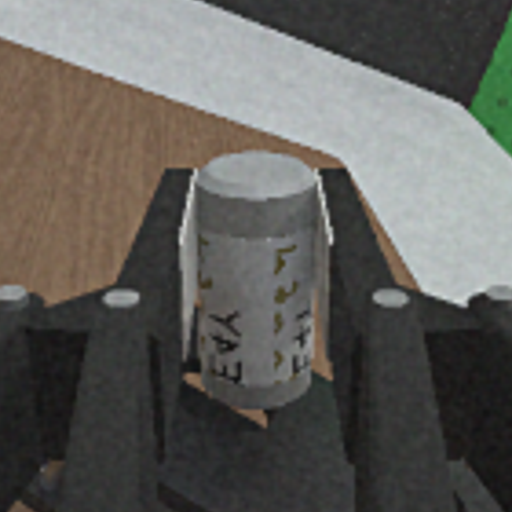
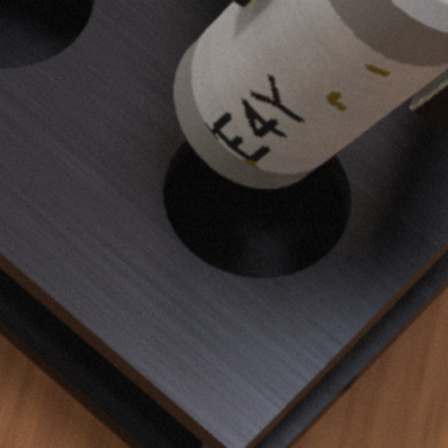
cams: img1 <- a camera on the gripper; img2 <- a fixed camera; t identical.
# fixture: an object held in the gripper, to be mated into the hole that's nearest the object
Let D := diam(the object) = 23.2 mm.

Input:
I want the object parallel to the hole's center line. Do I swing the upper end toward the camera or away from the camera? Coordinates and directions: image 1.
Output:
away

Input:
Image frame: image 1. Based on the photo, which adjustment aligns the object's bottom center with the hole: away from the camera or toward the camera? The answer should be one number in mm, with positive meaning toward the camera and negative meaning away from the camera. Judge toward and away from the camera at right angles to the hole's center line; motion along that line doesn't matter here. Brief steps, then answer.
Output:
Image 1: bottom at [255, 385], hole at [221, 394]
Image 2: bottom at [246, 113], hole at [257, 194]
Let g be the gap along the axis, d the offset away from image 1's camera, and s the offset to the right in image 1
s ≈ 5.9 mm
In image 1 it looks 4.9 mm out along the axis: 0.85 g + 0.53 d - 0.01 s = 4.9
In image 2 it looks 10.3 mm out along the axis: 0.52 g - 0.8 d + 0.3 s = 10.3
Solving: g = 8.9 mm, d = -4.9 mm
Answer: -4.9

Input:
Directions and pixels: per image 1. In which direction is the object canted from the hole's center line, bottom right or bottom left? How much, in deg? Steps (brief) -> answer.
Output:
Bottom at [255, 385]
30 mm back along its center line: [255, 260]
If it were straight, that would be at [311, 269]
The difference has a component of 54.1 px left
At about 5.0 px/mm, that's 54.1 / 5.0 = 10.8 mm
Its upper end leans asin(10.8 / 30) = 21° that way, so its bottom points right
Answer: 21 degrees right
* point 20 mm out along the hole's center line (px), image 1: [254, 323]
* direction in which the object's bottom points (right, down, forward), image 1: [0.00, 0.98, 0.17]
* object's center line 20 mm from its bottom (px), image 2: [319, 48]
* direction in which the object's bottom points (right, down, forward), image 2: [-0.36, 0.25, 0.90]
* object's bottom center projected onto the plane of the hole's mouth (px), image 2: [239, 148]
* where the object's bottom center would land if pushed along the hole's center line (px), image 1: [240, 415]

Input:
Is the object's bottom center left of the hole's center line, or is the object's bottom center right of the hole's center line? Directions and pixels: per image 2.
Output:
left

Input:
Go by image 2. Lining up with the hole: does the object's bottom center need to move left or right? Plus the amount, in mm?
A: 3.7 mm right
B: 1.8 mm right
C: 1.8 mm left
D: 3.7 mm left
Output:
A
